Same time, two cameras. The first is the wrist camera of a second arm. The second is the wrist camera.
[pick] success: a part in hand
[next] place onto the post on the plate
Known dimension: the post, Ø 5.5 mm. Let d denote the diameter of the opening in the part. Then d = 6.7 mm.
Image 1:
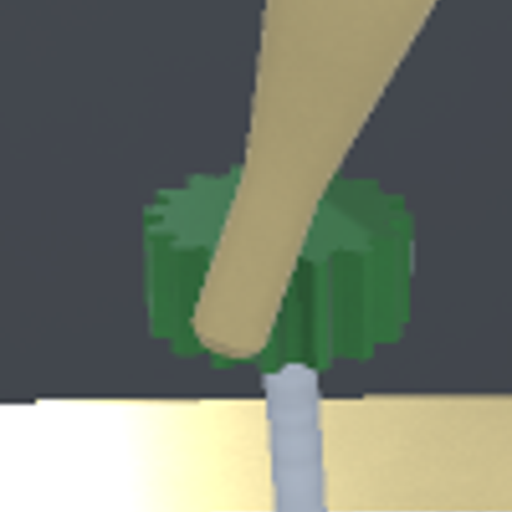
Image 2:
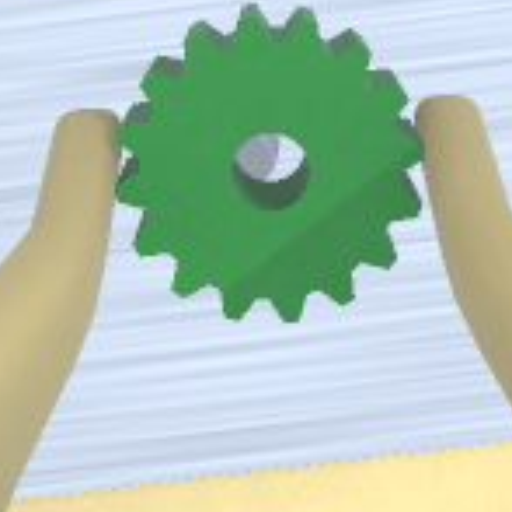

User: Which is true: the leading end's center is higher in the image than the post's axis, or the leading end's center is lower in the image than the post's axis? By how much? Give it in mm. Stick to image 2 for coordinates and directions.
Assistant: higher, 1.2 mm

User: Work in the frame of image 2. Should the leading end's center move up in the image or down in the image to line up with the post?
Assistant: down

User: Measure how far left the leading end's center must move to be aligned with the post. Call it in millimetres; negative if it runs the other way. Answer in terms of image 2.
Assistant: +2.1

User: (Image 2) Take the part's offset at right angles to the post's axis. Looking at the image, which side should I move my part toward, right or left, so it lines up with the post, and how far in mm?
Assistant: Left, 2.1 mm

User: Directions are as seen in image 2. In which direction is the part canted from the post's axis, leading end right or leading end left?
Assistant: left

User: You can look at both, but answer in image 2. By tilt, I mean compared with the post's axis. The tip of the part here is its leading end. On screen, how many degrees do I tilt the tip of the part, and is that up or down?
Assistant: 2°, down
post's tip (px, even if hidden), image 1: (287, 334)
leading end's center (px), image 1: (279, 316)
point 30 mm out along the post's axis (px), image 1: (267, 51)
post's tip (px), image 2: (247, 157)
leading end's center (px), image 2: (269, 145)
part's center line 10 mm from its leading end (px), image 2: (270, 169)
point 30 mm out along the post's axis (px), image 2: (225, 228)
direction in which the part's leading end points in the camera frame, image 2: [-0.03, -0.15, 0.99]
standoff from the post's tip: 0.9 mm
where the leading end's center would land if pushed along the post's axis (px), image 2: (269, 144)
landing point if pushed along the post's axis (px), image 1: (280, 324)

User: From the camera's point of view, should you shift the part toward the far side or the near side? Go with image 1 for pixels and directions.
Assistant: The near side

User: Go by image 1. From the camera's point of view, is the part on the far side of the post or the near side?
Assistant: The far side
